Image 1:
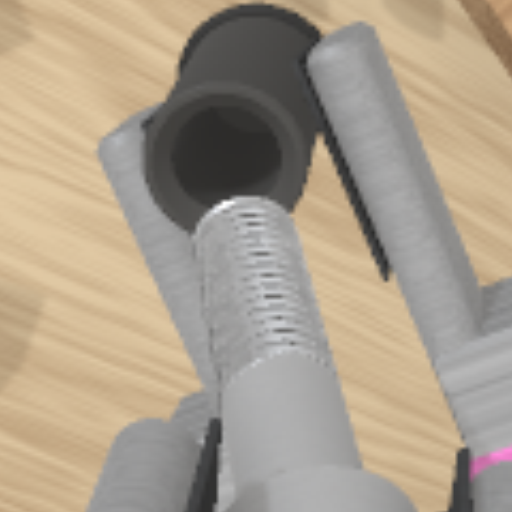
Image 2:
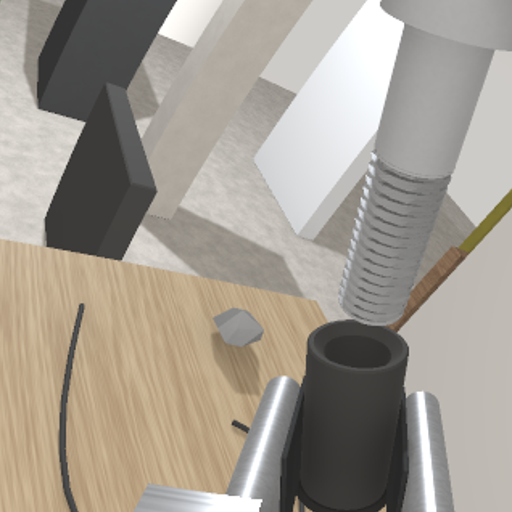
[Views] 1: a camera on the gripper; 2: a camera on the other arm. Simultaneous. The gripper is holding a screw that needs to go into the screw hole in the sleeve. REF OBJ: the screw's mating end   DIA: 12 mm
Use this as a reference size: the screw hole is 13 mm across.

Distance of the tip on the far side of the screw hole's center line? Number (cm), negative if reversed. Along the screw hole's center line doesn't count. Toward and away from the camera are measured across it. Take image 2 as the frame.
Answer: -0.59

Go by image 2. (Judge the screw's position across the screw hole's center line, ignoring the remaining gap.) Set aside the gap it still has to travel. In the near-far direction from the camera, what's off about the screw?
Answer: It's too near the camera.

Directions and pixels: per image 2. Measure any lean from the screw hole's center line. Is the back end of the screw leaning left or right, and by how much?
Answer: Right, 7°

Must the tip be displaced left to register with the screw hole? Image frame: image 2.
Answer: yes

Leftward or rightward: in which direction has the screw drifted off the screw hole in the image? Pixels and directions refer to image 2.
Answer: Rightward

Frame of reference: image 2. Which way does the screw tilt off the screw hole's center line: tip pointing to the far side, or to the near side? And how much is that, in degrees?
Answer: 16° to the far side

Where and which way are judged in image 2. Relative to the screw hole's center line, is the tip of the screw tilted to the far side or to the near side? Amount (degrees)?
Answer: 16° to the far side
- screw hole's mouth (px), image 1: (224, 164)
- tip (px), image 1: (244, 240)
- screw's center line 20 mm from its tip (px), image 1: (268, 346)
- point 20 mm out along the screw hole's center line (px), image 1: (200, 223)
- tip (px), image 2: (371, 302)
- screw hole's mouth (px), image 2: (358, 343)
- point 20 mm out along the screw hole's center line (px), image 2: (369, 244)
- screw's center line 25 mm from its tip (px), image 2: (407, 179)
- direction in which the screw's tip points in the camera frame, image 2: [-0.18, 0.64, 0.75]
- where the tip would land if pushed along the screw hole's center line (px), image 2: (364, 360)
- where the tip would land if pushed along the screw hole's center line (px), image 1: (256, 204)
